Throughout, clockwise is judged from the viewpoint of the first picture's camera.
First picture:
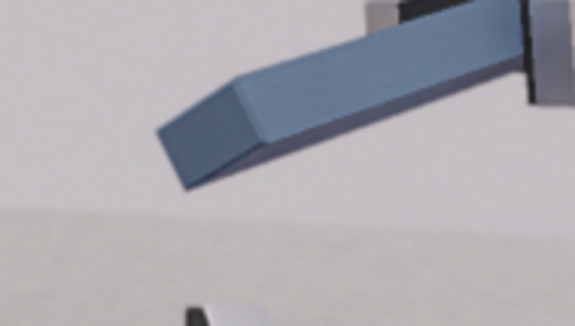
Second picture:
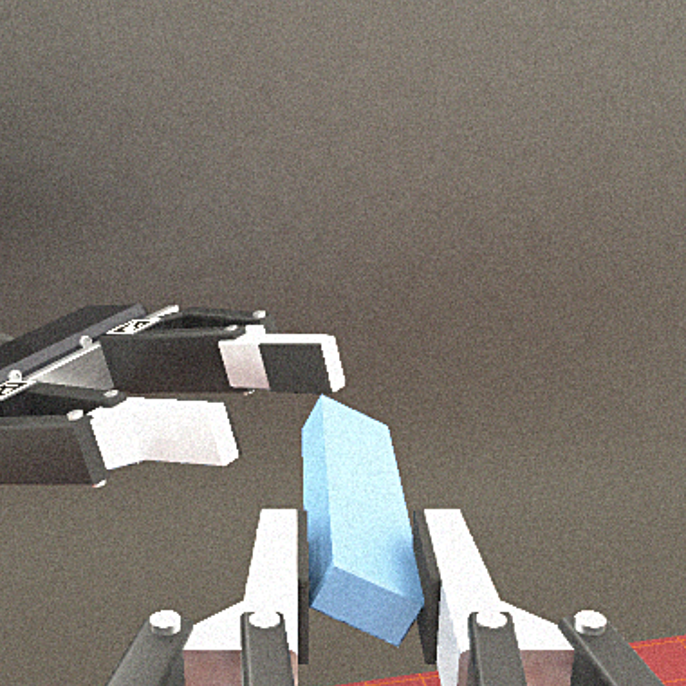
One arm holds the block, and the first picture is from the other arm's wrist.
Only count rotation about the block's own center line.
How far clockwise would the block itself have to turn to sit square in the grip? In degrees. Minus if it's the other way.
27
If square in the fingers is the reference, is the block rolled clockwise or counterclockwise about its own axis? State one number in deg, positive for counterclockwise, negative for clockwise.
27
